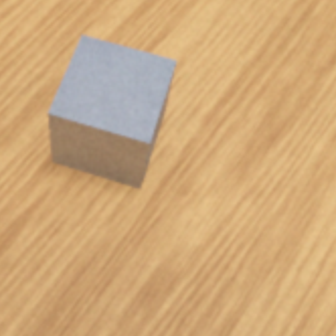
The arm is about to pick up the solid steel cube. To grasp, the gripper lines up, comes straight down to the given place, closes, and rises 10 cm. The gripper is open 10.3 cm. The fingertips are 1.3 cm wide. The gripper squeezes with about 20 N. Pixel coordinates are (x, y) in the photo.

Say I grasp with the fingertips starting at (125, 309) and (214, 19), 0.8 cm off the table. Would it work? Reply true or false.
false
